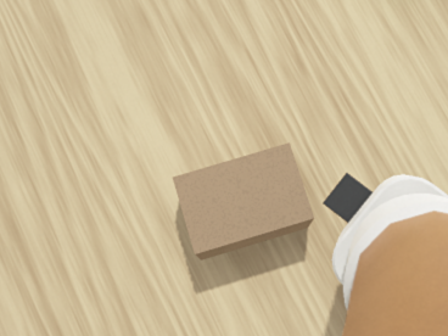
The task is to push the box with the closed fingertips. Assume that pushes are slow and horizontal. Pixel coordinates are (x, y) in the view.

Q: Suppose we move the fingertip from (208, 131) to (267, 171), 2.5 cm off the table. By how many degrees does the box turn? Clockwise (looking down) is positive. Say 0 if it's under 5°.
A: 29

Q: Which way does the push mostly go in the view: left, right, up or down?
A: right
